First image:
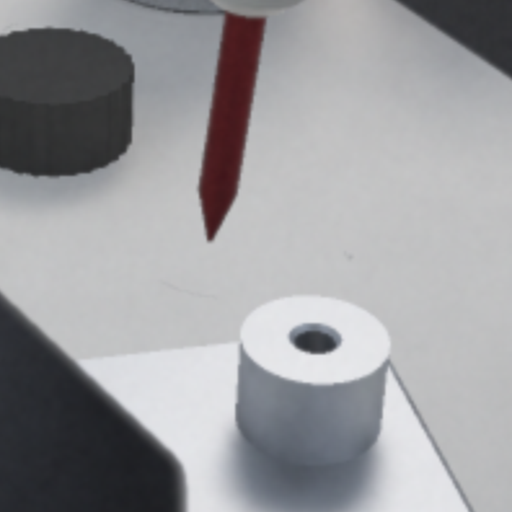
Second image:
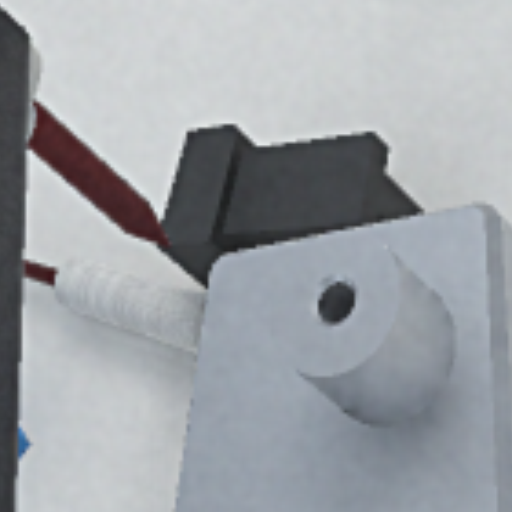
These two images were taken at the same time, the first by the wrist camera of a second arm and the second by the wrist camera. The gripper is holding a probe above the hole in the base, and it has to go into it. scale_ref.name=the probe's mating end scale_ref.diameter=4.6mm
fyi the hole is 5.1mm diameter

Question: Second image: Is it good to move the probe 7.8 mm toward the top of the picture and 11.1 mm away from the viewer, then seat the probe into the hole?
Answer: No. That move goes the wrong way. Tilt the probe's rear end 5° away from the viewer, pivoting on its tip. Shift the probe 7.8 mm toward the top of the picture and 11.1 mm toward the viewer. Then slide it straight in.
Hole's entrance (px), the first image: (315, 338)
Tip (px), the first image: (209, 240)
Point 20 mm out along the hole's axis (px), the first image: (327, 197)
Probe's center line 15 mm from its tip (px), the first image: (227, 130)
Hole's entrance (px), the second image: (332, 300)
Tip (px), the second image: (168, 245)
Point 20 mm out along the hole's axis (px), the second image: (233, 210)
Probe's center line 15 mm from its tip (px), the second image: (96, 181)
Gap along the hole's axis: 14.9 mm
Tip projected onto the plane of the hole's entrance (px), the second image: (240, 306)
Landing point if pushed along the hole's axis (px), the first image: (204, 345)
